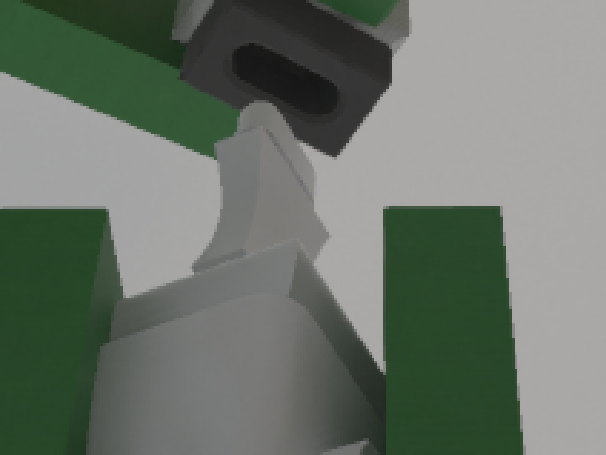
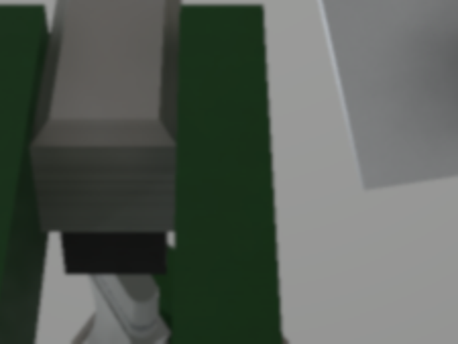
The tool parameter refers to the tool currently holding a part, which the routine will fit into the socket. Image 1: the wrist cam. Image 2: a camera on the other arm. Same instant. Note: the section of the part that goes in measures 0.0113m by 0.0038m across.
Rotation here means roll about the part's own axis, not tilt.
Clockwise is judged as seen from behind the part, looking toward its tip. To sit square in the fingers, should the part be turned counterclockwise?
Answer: No
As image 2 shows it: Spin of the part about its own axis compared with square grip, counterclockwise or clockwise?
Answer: Clockwise
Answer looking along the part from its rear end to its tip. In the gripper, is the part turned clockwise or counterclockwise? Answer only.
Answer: Counterclockwise
